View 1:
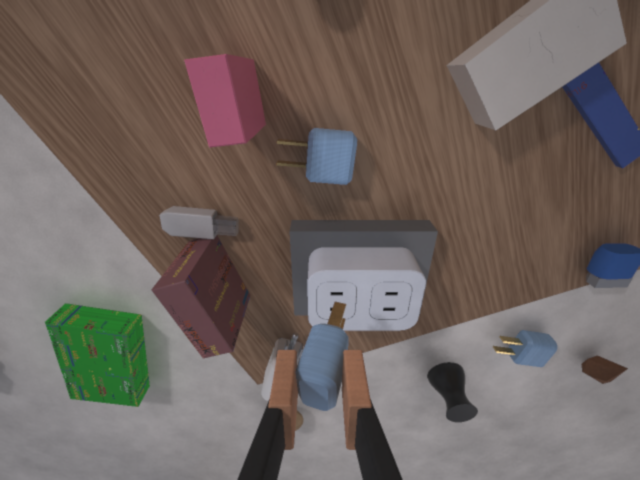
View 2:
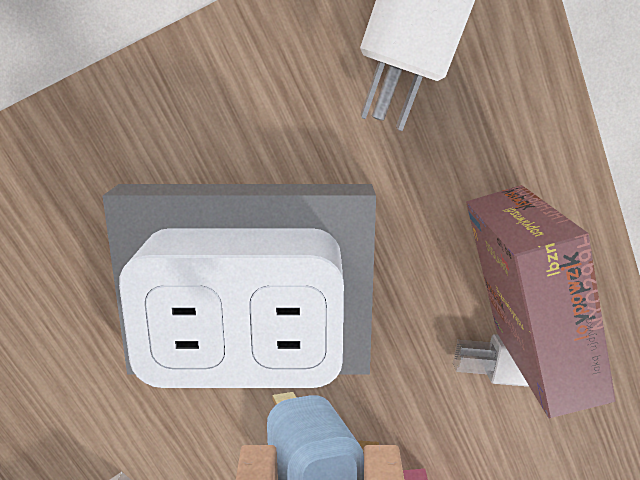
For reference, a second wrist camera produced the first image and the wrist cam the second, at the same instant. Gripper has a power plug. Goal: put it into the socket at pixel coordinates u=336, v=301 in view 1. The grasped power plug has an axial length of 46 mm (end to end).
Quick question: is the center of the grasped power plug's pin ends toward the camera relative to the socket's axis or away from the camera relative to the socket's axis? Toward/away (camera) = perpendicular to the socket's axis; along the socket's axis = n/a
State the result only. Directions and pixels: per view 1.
toward

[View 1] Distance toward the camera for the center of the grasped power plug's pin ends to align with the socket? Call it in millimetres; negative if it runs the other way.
-15.4

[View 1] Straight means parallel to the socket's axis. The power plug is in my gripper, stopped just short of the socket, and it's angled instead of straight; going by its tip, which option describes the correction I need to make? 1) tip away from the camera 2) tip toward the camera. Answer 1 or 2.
1

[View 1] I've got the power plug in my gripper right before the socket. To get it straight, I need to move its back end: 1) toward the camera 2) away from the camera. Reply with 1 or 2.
1

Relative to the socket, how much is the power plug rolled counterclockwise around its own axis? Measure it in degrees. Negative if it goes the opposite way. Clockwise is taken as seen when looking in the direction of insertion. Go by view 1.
0

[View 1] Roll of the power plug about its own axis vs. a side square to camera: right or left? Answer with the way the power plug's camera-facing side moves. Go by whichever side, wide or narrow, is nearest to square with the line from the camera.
left

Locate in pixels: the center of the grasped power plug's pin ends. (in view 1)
x=340, y=310

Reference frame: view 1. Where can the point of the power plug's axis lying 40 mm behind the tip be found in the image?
x=318, y=382

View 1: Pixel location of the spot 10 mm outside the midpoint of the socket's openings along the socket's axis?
x=337, y=312

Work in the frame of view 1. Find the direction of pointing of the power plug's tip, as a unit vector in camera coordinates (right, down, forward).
[0.29, -0.62, 0.73]

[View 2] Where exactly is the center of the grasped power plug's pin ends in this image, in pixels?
x=283, y=415

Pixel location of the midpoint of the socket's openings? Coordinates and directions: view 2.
x=288, y=328

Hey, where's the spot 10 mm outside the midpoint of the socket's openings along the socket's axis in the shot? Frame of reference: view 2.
x=286, y=344

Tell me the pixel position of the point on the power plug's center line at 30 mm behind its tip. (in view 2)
x=311, y=469

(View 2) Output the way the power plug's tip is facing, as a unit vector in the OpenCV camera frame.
[-0.29, -0.15, 0.94]

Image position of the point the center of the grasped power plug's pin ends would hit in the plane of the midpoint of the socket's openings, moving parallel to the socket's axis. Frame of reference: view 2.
x=287, y=368

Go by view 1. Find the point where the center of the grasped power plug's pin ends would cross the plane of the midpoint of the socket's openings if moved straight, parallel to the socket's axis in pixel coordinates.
x=338, y=281

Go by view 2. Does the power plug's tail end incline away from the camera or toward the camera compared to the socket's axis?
toward

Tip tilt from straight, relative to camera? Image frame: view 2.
12° away from the camera.
